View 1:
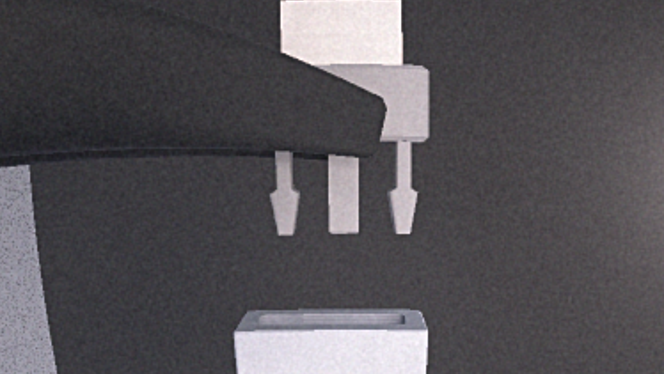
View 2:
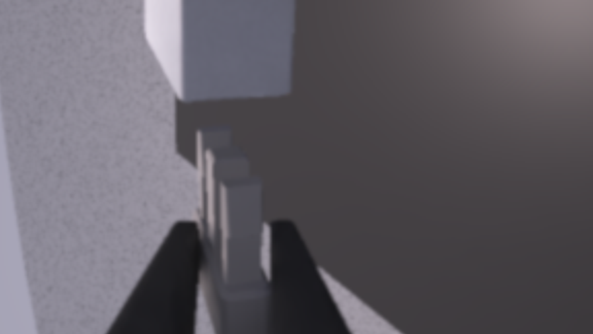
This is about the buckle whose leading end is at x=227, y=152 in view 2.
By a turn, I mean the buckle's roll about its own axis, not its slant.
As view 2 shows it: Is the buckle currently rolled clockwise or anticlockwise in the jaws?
anticlockwise
